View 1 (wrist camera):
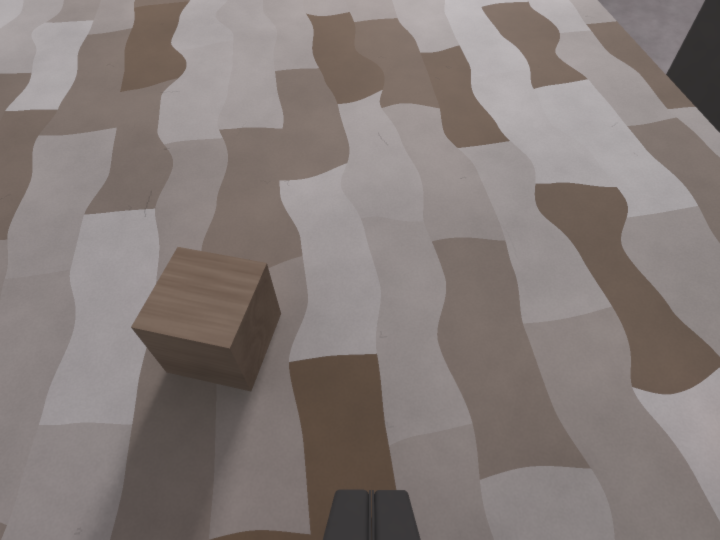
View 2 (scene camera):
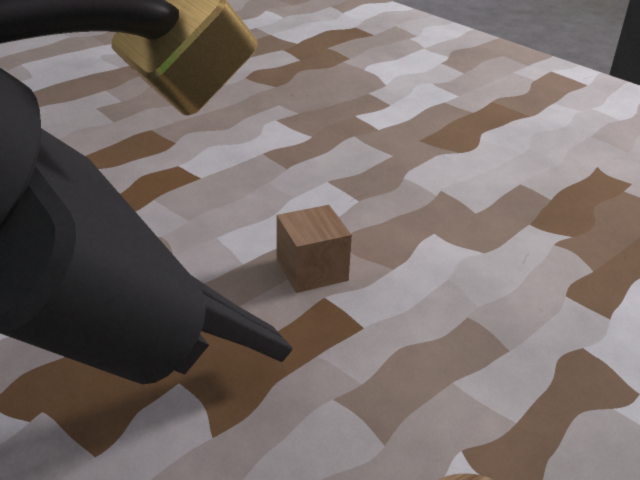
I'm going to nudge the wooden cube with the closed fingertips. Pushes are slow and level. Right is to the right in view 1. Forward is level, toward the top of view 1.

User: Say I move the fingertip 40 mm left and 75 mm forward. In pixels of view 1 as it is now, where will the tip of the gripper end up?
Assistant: (260, 286)

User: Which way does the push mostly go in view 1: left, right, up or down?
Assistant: up

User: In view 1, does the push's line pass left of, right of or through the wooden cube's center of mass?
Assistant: Right of it

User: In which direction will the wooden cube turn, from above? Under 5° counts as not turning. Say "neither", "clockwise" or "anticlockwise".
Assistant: anticlockwise
